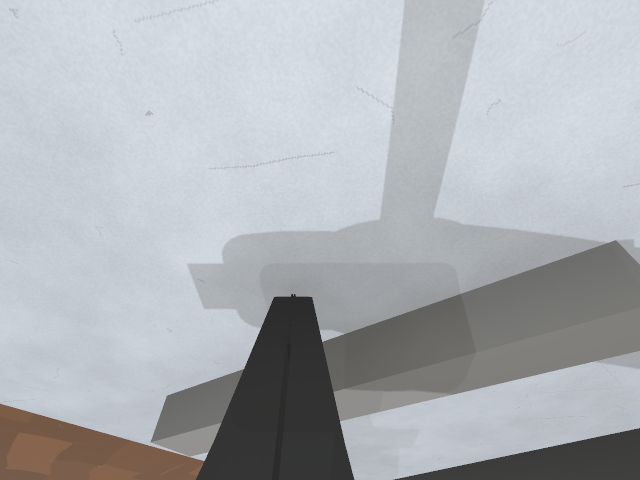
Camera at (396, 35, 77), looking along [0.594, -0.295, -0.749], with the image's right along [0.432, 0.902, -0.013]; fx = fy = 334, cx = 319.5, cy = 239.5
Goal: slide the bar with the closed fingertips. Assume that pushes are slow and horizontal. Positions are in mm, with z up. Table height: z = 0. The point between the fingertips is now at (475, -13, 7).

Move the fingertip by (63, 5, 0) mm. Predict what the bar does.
It slides, and turns clockwise by about 20° (seen from above).

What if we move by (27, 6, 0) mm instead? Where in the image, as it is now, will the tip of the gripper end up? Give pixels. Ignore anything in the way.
(342, 341)

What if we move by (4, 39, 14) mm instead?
(420, 317)
